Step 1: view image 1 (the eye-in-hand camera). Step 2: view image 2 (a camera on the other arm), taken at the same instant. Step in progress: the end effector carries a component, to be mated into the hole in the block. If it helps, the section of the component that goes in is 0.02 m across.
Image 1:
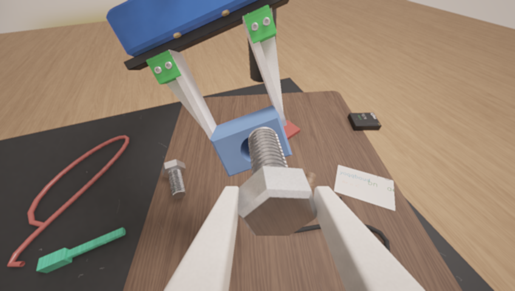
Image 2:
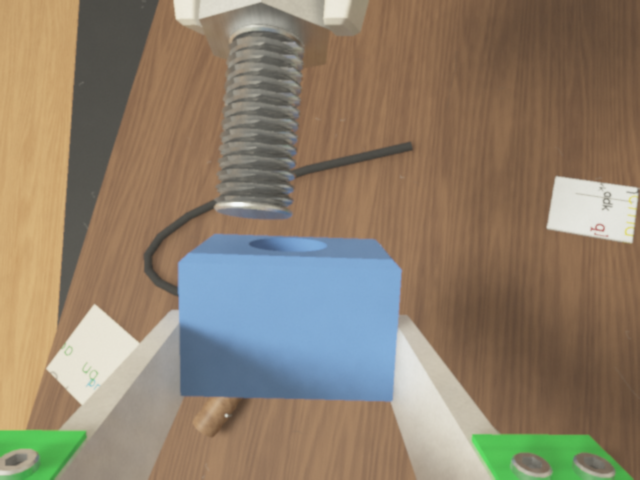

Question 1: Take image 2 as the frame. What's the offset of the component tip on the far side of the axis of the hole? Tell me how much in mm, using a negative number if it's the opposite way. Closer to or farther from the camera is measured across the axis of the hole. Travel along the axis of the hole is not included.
-8.2

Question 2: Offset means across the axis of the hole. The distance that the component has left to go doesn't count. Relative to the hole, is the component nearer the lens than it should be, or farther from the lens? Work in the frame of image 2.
Nearer

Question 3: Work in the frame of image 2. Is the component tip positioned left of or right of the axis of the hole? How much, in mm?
9.0 mm left

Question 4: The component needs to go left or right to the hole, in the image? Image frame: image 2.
Right

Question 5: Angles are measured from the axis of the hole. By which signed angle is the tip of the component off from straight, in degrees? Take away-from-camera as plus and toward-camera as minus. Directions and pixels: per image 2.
-14.4°
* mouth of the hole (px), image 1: (255, 149)
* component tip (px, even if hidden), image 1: (262, 138)
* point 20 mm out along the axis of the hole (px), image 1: (256, 161)
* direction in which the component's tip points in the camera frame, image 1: [-0.10, -0.59, 0.80]
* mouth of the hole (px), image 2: (288, 244)
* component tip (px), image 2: (253, 214)
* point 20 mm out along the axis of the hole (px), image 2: (290, 169)
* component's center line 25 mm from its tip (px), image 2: (261, 116)
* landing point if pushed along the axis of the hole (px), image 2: (253, 249)
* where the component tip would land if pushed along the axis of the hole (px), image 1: (261, 134)
